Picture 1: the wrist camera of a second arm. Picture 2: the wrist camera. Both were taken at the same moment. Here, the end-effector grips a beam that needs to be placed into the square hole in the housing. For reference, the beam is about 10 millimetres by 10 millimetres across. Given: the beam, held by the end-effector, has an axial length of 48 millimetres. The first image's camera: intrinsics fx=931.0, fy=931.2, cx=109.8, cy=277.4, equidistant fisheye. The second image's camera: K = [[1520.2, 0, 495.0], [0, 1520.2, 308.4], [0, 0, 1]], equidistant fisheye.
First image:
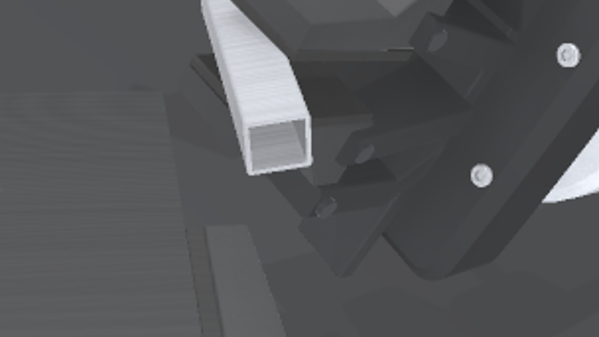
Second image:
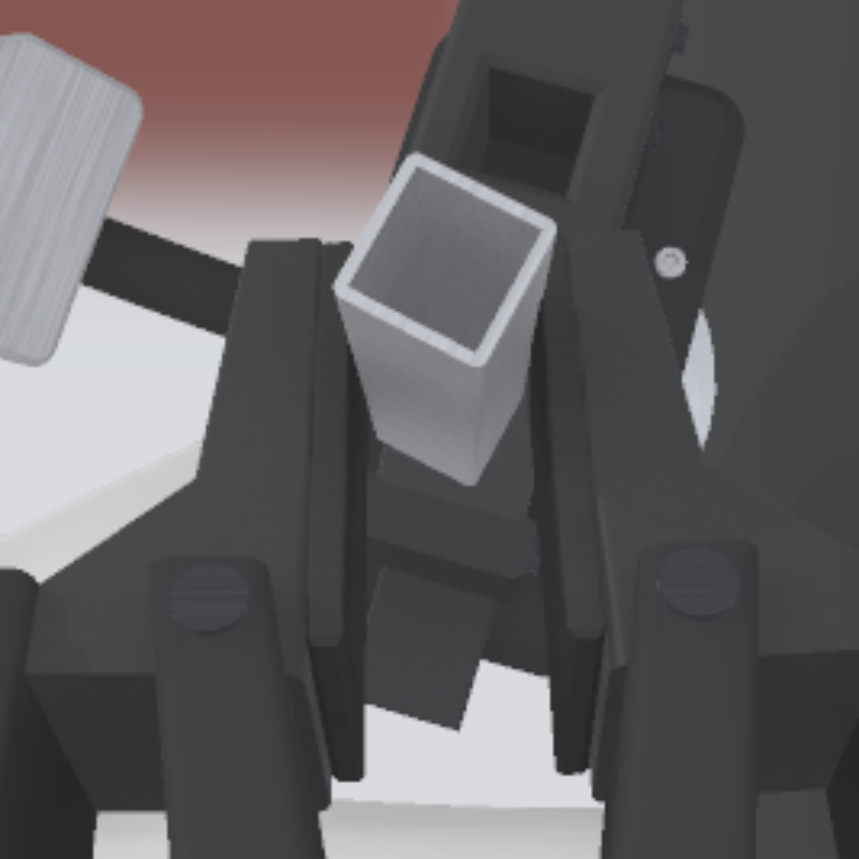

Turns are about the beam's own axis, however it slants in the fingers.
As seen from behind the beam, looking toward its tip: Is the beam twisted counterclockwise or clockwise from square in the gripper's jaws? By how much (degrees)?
30° clockwise
